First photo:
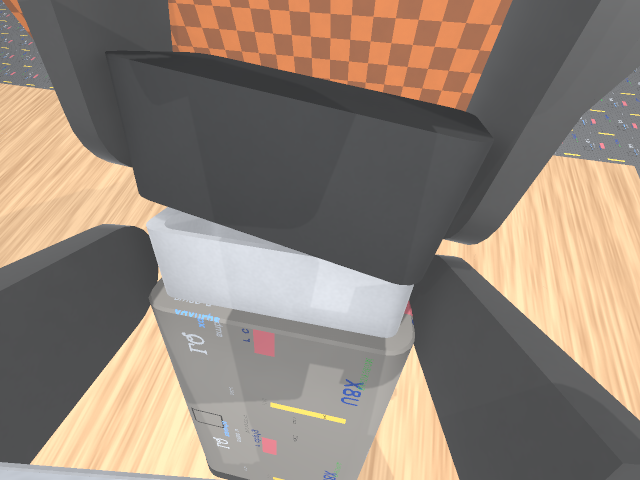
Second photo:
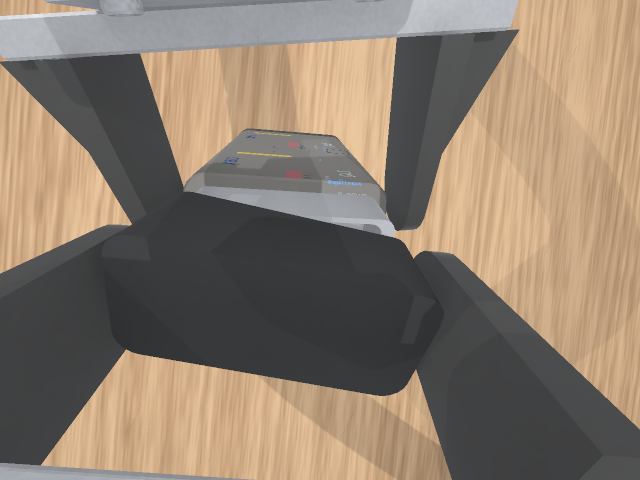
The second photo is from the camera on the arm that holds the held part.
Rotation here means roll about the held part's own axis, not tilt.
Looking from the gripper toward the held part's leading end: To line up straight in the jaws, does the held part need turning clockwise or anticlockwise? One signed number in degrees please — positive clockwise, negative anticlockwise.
-8
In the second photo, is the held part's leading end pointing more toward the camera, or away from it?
away
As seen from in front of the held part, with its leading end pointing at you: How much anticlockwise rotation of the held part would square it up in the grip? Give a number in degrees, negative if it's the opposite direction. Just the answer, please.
-8
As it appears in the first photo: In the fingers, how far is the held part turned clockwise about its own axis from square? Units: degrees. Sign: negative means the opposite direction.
8
